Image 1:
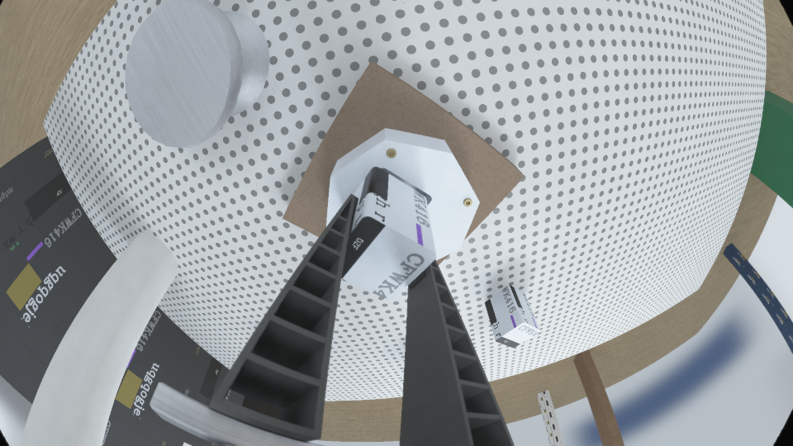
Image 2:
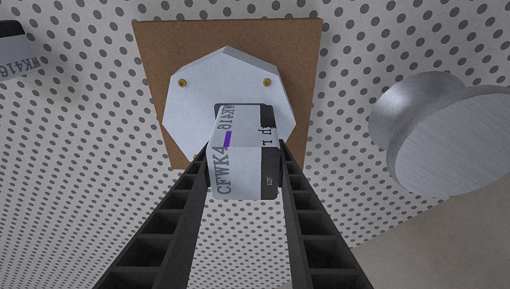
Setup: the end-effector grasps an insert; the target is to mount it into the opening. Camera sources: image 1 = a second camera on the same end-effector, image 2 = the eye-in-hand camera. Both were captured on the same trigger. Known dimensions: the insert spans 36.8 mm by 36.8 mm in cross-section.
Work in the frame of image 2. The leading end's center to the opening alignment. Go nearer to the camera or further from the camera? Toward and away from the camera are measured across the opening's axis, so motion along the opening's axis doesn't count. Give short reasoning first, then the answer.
Image 2: leading end at (247, 128), opening at (241, 126)
Image 1: leading end at (384, 205), opening at (390, 205)
Let g be the gap along the axis, d the offset away from image 2's camera, and s the offset to the right in image 2
s ≈ 4.3 mm
In image 2 it looks 0.7 mm out along the axis: 0.49 g + 0.87 d - 0.02 s = 0.7
In image 1 it looks 0.0 mm out along the axis: 0.52 g - 0.62 d - 0.58 s = 0.0
Solving: g = 3.5 mm, d = -1.1 mm
Answer: further
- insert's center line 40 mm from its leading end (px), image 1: (380, 249)
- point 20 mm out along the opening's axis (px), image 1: (390, 224)
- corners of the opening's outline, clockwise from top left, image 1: (381, 165), (434, 198), (398, 239), (348, 212)
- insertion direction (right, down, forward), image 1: [-0.01, -0.56, 0.83]
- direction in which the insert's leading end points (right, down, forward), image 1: [0.02, -0.55, 0.84]
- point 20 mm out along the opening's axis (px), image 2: (238, 141)
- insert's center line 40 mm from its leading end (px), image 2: (244, 164)
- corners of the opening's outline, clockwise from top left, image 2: (213, 103), (267, 103), (266, 148), (218, 147)
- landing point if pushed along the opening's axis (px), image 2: (247, 126)
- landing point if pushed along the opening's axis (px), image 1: (384, 202)
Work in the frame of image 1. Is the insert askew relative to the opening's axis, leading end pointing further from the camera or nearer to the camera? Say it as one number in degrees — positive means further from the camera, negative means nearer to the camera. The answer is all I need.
+1
